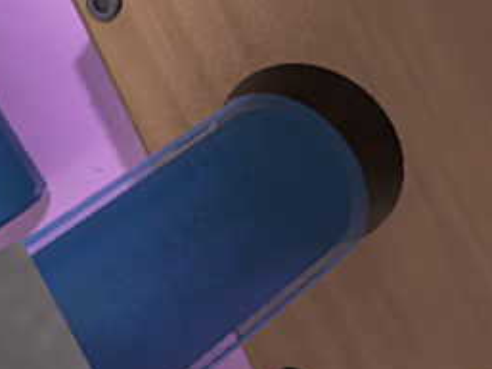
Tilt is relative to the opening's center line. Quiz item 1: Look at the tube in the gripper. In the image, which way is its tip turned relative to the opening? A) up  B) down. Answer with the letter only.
A

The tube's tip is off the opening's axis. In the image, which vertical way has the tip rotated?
Up

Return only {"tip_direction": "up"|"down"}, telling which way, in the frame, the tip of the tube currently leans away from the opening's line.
{"tip_direction": "up"}

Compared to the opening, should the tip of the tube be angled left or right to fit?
Left.

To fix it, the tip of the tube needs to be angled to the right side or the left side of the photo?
It needs to be angled to the left side.
